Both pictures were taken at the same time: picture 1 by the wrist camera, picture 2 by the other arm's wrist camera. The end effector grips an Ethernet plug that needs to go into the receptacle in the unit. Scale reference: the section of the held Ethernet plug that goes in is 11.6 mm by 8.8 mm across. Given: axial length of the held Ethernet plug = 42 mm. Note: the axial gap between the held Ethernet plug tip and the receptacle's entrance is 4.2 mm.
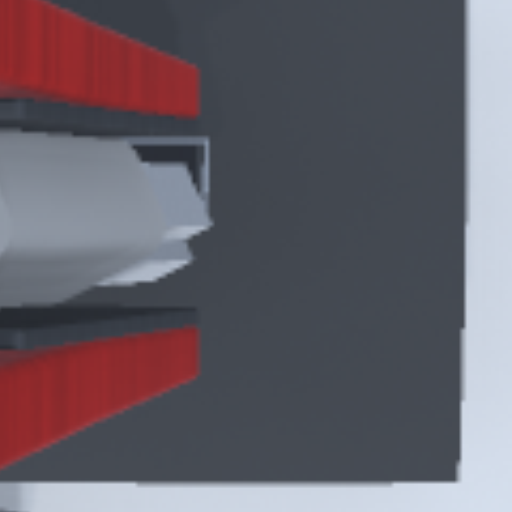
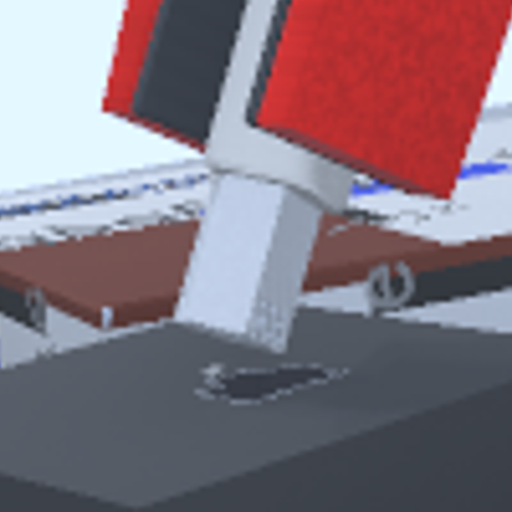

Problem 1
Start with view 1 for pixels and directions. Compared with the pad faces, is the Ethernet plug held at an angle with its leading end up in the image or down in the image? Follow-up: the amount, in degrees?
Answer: 0 degrees
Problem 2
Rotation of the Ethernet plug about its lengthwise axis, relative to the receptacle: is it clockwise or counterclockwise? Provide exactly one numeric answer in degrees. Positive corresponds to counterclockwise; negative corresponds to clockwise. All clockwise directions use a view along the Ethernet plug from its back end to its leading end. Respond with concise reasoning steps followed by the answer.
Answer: Across its leading end, its midline runs from [134, 181] to [169, 260]
Matched to the receptacle, that would run from [152, 177] to [151, 264]
So it's rolled about 27° counterclockwise
Final answer: 27
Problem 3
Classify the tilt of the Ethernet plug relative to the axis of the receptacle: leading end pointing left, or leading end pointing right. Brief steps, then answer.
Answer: Leading end at [152, 220]
30 mm back along its center line: [3, 222]
If it were straight, that would be at [163, 234]
The difference has a component of 160.3 px left
At about 11.92 px/mm, that's 160.3 / 11.92 = 13.4 mm
Its back end leans asin(13.4 / 30) = 27° that way, so its leading end points right
Final answer: right
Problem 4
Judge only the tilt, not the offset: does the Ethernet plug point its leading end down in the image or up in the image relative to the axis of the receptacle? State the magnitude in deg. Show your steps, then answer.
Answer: Leading end at [152, 220]
30 mm back along its center line: [3, 222]
If it were straight, that would be at [163, 234]
The difference has a component of 10.2 px up in the image
At about 11.91 px/mm, that's 10.2 / 11.91 = 0.9 mm
Its back end leans asin(0.9 / 30) = 2° that way, so its leading end points down in the image
Final answer: 2 degrees down
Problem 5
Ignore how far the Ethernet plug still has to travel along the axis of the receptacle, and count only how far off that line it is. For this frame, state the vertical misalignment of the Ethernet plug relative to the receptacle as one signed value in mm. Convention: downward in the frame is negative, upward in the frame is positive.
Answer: -4.2 mm
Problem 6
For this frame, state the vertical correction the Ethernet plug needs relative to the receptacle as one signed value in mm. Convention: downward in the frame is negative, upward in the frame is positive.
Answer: +4.2 mm
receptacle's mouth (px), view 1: [144, 178]
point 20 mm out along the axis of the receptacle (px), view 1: [149, 180]
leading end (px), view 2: [233, 337]
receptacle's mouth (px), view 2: [271, 383]
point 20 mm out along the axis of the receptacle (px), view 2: [252, 179]
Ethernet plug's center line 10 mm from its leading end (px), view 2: [260, 239]
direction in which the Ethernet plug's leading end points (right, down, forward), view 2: [-0.26, 0.96, -0.10]
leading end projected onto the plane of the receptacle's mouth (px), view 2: [237, 379]
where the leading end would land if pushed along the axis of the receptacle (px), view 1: [150, 219]
